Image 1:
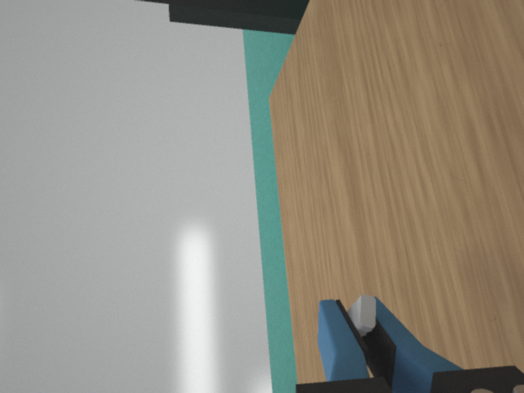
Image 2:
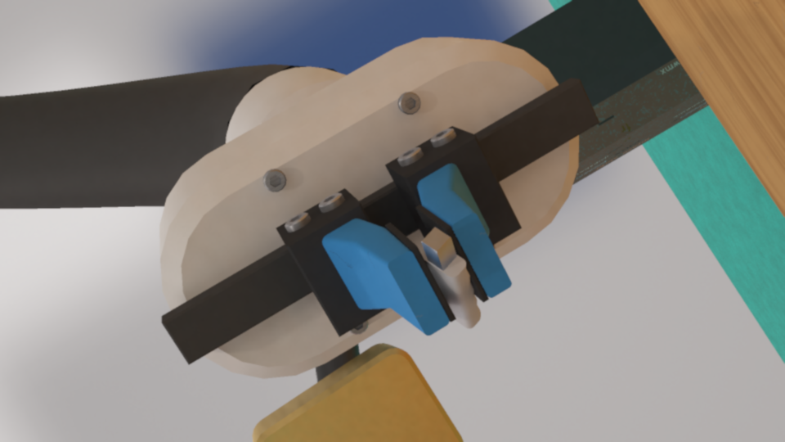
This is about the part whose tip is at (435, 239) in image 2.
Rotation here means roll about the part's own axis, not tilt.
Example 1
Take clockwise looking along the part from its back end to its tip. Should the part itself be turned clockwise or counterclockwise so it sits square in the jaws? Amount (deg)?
counterclockwise, 18.8°
